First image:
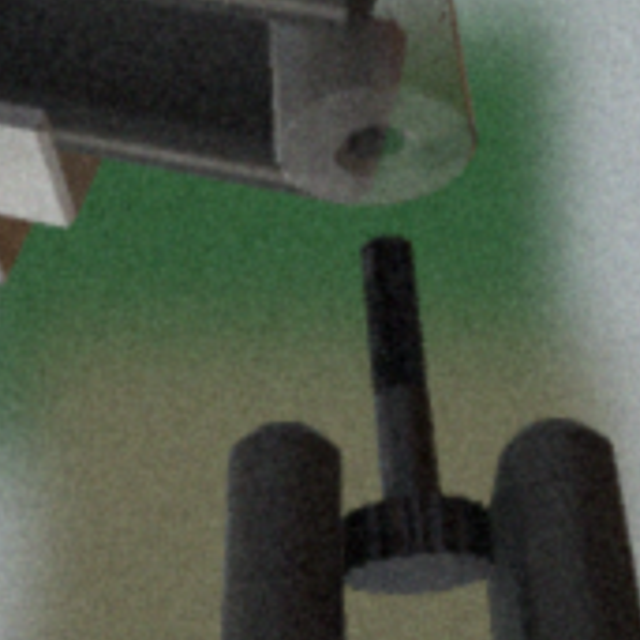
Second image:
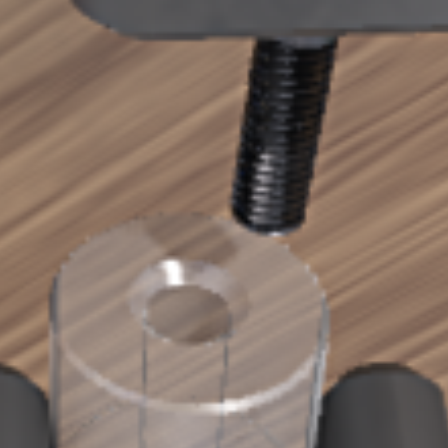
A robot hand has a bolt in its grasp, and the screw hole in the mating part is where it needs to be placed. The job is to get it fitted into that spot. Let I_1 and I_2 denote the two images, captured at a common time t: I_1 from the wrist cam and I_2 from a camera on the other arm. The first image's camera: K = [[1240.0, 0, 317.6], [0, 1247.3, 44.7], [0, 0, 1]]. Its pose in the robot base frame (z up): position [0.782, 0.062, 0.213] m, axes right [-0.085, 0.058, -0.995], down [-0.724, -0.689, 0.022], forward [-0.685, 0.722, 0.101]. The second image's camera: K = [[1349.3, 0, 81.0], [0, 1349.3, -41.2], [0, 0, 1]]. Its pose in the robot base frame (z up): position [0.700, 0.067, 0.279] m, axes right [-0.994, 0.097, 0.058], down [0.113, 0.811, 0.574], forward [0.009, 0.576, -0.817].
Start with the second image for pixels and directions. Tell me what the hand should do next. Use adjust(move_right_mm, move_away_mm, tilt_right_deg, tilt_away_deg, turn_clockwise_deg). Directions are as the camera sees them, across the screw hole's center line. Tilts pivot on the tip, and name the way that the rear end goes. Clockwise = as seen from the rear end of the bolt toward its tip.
adjust(-4.6, -0.9, -3, 0, 0)
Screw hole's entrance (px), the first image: (377, 152)
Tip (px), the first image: (386, 246)
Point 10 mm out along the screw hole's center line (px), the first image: (387, 245)
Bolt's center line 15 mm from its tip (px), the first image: (402, 406)
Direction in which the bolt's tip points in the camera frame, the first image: [-0.06, -0.80, 0.60]
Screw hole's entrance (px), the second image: (188, 300)
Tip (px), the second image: (266, 213)
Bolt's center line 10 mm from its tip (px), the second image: (288, 83)
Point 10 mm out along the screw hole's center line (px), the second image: (196, 180)
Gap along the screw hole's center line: 7.3 mm
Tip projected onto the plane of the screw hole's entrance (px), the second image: (258, 298)
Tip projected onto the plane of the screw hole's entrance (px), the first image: (378, 180)
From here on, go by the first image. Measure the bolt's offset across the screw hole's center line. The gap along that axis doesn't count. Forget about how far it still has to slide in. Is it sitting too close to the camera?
No
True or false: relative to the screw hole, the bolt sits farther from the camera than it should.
True
